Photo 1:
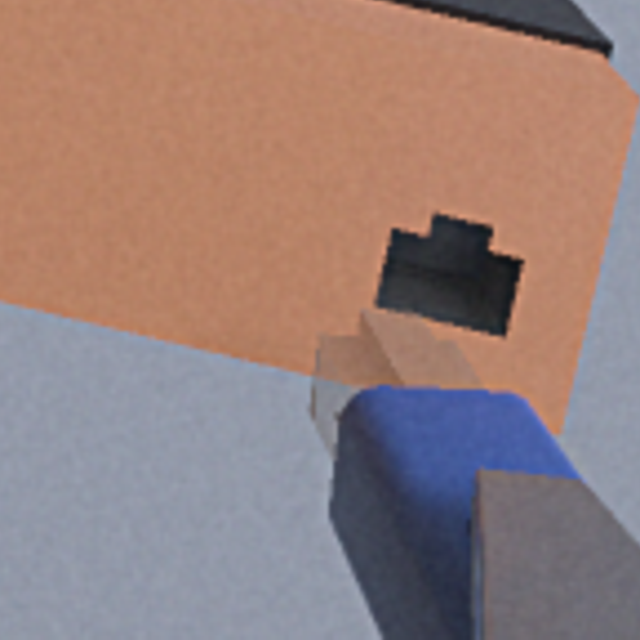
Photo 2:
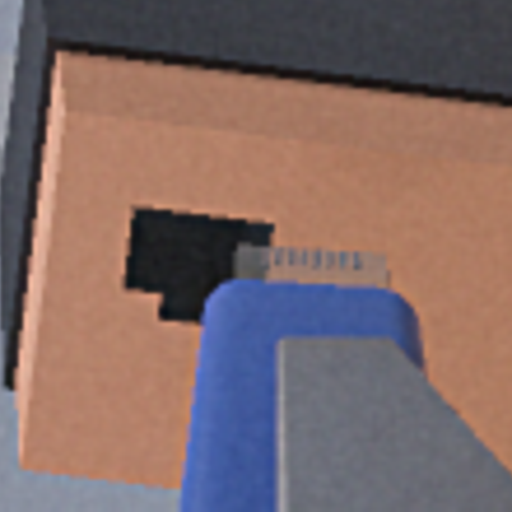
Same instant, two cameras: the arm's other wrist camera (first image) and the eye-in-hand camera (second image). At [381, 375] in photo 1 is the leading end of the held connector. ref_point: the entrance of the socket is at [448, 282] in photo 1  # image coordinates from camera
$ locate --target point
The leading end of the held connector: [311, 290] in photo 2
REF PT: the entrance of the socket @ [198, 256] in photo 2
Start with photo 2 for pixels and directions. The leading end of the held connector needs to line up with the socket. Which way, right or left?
Left

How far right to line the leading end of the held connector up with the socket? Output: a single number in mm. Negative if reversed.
-8.0

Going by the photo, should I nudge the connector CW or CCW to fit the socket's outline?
Nudge it 7° CW.

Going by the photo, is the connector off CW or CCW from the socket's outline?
It's off 7° CCW.

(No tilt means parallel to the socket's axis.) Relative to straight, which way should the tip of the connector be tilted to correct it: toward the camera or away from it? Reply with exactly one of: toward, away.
toward

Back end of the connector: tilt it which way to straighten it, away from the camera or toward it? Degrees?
Away from the camera, 5°
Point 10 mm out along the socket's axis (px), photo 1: [465, 324]
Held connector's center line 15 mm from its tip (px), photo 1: [431, 464]
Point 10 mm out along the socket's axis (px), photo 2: [211, 305]
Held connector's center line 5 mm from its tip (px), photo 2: [311, 314]
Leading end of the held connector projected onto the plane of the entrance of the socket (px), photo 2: [284, 218]
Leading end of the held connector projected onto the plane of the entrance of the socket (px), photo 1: [363, 310]
